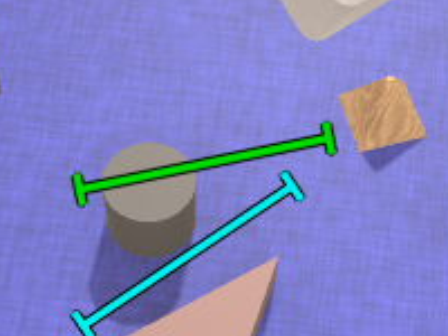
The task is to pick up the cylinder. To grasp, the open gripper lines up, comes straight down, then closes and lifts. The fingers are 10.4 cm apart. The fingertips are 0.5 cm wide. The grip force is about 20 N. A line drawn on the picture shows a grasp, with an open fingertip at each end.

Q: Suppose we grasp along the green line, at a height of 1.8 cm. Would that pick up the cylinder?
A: No.
